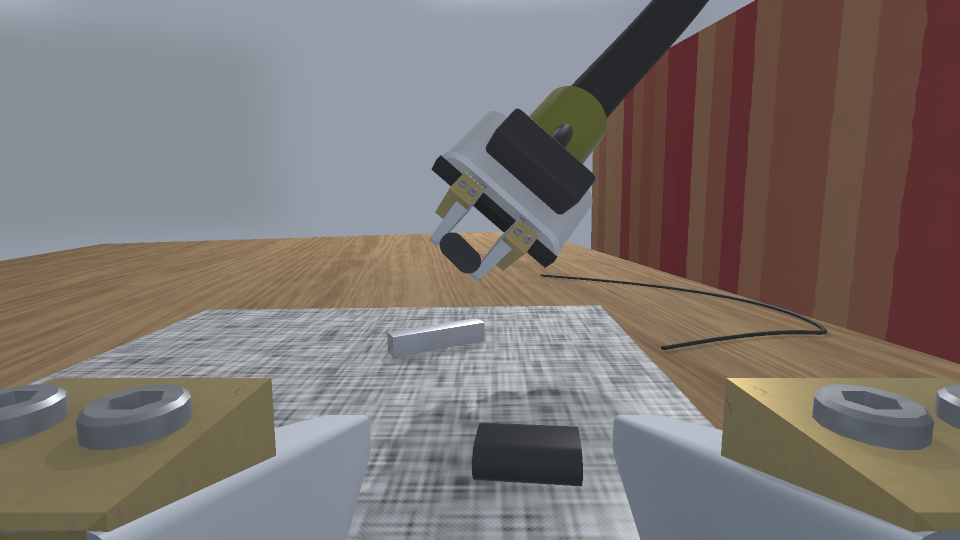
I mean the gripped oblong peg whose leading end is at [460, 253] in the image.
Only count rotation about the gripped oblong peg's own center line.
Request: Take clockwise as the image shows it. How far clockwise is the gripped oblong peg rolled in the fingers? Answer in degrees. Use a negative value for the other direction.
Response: 4
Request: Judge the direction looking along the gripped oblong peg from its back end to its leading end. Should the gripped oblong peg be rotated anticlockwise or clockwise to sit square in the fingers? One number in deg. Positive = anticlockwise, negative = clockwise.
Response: -4
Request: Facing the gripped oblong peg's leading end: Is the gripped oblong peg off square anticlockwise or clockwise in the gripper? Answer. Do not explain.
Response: Clockwise
